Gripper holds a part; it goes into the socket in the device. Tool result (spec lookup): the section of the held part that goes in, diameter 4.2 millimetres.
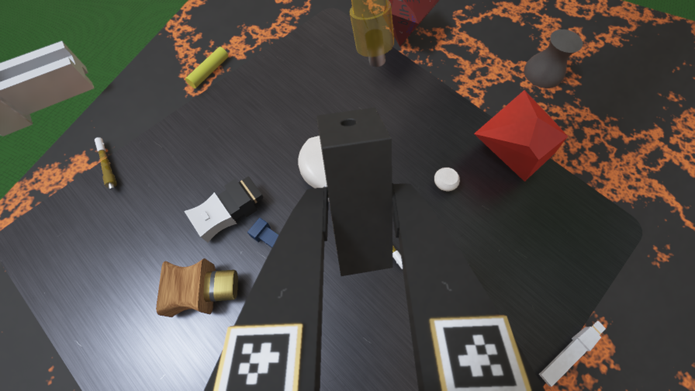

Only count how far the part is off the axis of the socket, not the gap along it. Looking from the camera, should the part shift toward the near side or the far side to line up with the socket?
Far side
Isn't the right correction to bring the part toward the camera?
No
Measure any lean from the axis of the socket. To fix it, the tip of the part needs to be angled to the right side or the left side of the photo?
It needs to be angled to the left side.
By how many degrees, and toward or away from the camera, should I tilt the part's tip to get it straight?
18.0 degrees, toward the camera.
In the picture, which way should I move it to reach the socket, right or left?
left
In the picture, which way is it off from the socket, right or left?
right
